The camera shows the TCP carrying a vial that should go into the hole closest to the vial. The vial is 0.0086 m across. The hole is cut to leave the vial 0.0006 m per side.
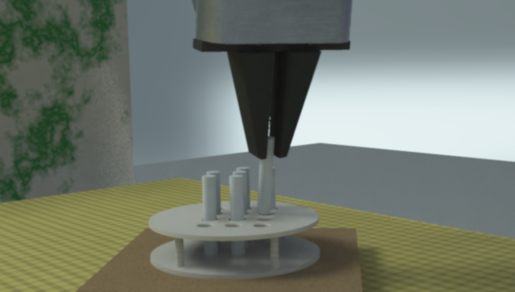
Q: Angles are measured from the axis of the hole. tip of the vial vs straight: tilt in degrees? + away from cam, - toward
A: +8.8°

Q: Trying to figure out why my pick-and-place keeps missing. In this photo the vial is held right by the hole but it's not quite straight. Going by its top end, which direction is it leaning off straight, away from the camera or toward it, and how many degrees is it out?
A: Toward the camera, 8.8°

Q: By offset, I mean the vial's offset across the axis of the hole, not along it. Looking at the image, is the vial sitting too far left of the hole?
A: Yes

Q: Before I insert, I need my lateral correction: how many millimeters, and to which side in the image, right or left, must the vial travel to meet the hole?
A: 2.3 mm, right

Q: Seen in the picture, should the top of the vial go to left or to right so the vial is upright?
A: left
